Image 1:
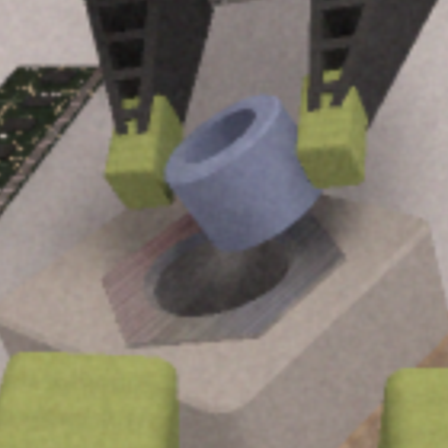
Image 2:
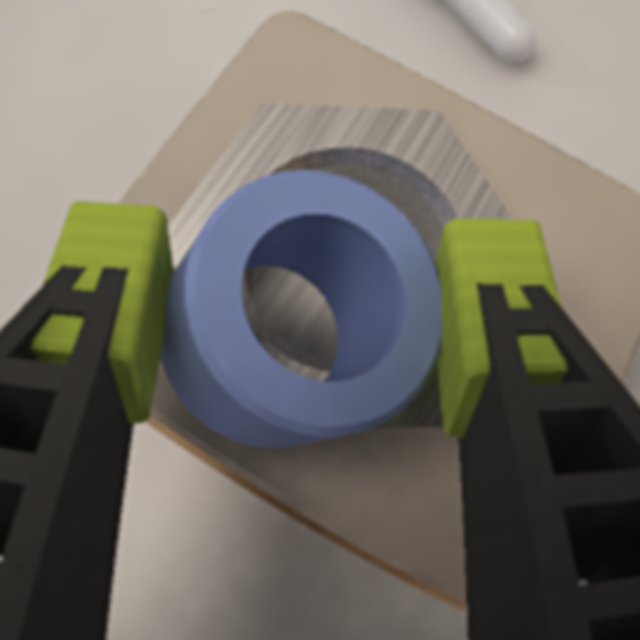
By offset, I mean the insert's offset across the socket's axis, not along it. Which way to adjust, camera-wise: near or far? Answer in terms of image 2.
Far.
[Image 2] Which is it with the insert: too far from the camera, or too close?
Too close to the camera, 13 mm.
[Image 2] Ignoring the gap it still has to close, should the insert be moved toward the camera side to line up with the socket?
No
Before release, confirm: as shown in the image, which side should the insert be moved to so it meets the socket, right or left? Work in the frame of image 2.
Right
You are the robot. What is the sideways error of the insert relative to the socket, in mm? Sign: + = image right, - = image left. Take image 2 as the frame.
-9 mm
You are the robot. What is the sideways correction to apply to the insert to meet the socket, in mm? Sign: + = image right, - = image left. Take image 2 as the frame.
+9 mm
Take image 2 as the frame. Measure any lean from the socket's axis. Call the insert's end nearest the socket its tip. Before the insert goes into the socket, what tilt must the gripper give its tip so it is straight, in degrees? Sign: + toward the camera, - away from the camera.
-2°
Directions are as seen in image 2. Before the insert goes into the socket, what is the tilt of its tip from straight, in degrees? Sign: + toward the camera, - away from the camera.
+2°
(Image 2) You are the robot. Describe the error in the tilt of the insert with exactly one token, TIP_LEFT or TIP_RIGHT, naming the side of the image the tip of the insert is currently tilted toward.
TIP_LEFT
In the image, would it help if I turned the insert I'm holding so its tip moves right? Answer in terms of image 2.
Yes
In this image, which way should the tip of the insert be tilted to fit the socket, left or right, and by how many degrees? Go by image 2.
Right, 18 degrees
